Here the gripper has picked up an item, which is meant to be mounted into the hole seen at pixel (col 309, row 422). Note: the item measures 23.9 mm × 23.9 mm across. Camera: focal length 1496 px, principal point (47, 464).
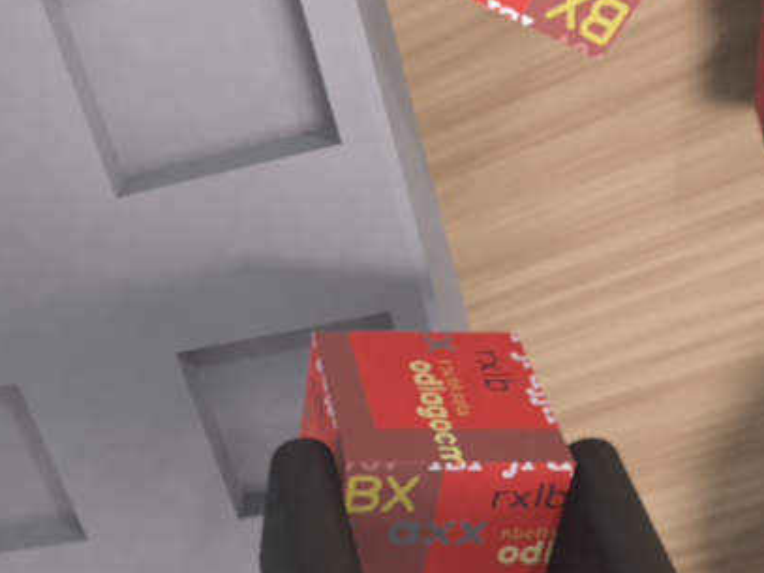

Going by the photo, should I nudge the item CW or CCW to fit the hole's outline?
Nudge it 22° CCW.

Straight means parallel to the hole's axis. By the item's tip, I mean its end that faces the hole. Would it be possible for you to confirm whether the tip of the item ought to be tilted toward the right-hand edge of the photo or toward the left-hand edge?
It ought to be tilted toward the right-hand edge.

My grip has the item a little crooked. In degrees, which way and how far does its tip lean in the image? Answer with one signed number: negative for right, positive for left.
14°

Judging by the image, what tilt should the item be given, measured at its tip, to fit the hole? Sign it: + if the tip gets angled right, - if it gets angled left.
14°

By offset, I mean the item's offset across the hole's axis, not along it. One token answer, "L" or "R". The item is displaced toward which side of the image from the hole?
R

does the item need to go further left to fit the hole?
yes

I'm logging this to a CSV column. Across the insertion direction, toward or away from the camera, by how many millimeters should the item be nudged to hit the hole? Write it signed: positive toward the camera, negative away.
-15

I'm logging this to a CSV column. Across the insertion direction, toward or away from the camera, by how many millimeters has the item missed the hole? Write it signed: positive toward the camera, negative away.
15
